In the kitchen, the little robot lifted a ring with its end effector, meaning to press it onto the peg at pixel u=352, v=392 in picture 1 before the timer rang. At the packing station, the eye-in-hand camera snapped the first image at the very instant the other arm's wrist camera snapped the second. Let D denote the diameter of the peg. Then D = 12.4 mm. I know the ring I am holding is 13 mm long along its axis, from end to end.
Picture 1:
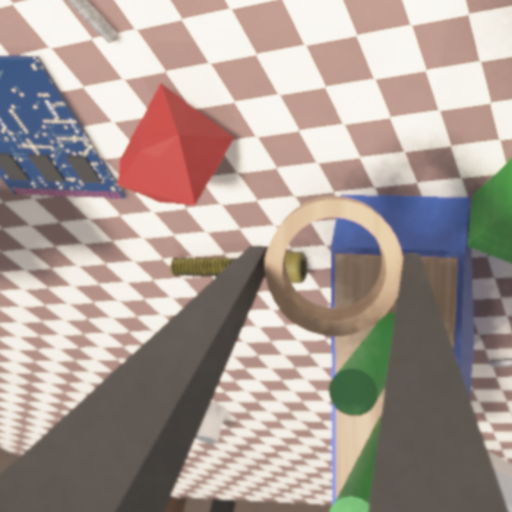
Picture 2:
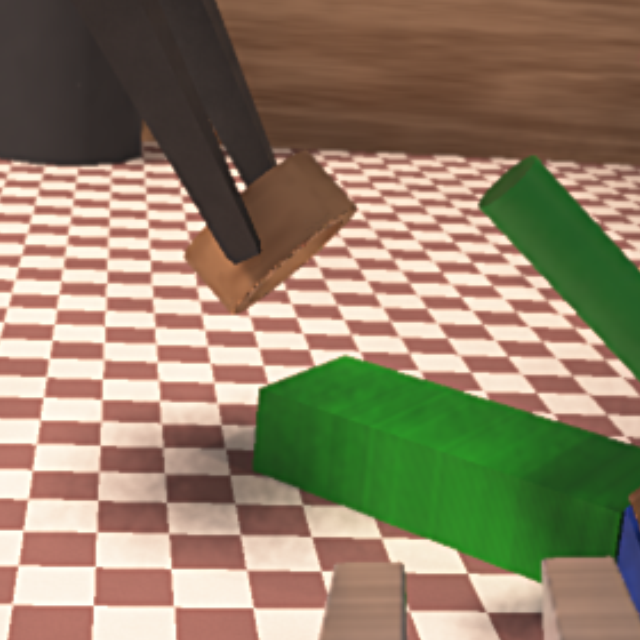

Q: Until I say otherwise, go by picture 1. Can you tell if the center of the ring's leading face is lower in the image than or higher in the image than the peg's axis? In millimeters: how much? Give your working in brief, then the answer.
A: Leading end at (334, 260), peg at (352, 392)
Gap along the axis ≈ 13.3 mm
Pushed straight on, it lands at (347, 252)
Its miss has a component of 140.2 px toward the top of the picture
Scale that way ≈ 4.06 px/mm
Offset = 140.2 / 4.06 = 34.5 mm
Answer: 34.5 mm higher
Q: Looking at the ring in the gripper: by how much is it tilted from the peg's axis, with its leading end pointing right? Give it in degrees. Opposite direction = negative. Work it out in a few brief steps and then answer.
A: Leading end at (334, 260)
10 mm back along its center line: (334, 267)
If it were straight, that would be at (322, 267)
The difference has a component of 11.9 px right
At about 4.78 px/mm, that's 11.9 / 4.78 = 2.5 mm
Its rear end leans asin(2.5 / 10) = 14° that way, so its leading end points left
Answer: -14
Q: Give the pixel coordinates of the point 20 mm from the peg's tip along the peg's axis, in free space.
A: (333, 421)
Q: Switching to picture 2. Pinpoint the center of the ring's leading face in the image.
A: (295, 262)
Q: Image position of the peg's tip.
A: (506, 181)
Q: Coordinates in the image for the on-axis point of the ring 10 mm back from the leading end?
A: (256, 217)
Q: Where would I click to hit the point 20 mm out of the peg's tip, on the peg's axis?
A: (424, 91)
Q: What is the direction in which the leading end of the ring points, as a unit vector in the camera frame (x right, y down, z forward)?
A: [0.65, 0.75, -0.13]
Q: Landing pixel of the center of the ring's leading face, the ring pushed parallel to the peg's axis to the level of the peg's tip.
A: (349, 319)
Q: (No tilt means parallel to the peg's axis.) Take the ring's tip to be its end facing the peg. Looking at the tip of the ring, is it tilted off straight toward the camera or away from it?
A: Toward
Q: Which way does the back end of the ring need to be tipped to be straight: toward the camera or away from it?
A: The back end needs to be tipped toward the camera.
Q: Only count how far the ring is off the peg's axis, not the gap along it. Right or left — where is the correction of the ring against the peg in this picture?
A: Right
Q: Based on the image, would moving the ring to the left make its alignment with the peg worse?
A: Yes
